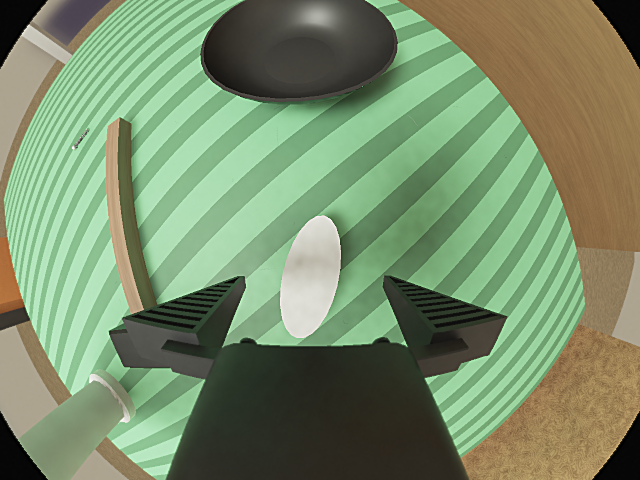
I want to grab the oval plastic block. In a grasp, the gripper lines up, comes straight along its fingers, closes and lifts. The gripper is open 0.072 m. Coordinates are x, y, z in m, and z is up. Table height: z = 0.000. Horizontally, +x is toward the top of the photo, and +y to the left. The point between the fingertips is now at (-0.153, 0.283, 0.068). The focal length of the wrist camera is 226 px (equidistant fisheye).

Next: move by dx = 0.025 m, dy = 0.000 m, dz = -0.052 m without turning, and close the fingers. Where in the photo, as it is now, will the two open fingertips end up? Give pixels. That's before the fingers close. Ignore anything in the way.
(264, 233) and (362, 233)

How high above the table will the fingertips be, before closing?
0.016 m

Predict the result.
It's held firmly, and lifts cleanly.

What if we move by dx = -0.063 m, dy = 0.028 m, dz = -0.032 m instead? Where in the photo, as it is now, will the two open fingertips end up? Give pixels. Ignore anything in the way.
(230, 351) and (326, 356)

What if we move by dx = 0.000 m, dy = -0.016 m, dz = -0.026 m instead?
(281, 273) and (394, 271)

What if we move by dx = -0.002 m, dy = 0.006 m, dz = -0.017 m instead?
(245, 277) and (365, 278)

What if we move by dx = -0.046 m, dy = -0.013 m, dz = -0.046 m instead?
(284, 327) and (378, 325)

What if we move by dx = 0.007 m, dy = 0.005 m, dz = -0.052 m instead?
(258, 257) and (355, 257)

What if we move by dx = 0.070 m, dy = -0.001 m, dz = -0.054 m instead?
(268, 174) and (362, 174)

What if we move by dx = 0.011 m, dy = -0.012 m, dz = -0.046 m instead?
(279, 252) and (380, 252)

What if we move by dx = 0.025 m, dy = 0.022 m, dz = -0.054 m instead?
(238, 233) and (333, 233)
